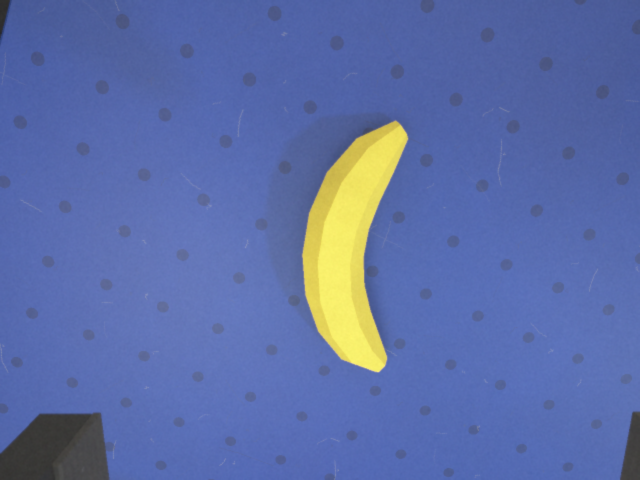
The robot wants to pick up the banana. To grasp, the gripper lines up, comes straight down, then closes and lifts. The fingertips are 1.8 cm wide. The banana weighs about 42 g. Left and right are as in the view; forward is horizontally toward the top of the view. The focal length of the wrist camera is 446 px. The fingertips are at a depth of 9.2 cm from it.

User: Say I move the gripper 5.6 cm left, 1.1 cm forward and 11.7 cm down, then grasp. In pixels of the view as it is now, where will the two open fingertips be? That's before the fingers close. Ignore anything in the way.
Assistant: (100, 251) and (335, 251)

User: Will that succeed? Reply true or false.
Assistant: false

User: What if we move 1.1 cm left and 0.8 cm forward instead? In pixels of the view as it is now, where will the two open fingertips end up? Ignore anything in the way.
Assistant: (49, 418) and (577, 417)

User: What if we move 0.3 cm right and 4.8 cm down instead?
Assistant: (187, 343) and (529, 342)

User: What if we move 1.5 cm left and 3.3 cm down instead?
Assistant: (108, 368) and (491, 368)
